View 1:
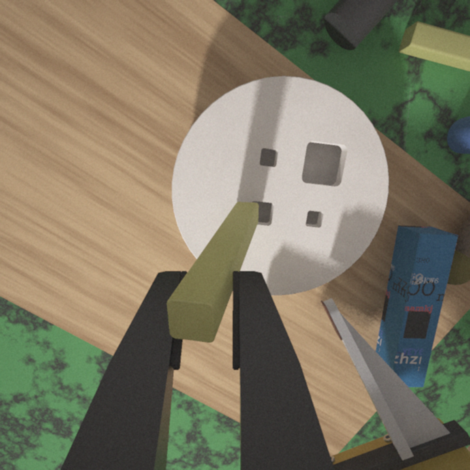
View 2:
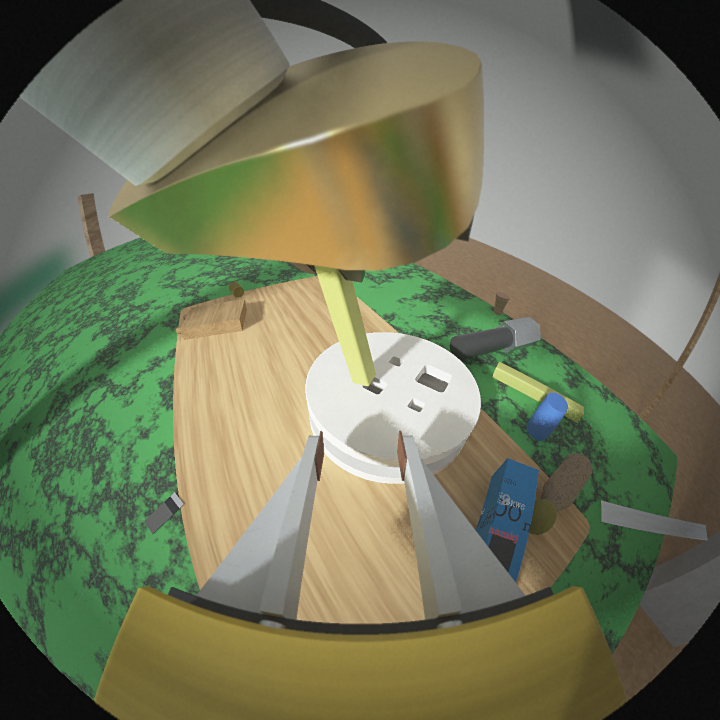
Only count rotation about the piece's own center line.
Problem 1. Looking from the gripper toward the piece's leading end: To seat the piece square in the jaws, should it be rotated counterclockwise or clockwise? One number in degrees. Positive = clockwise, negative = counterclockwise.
0.0
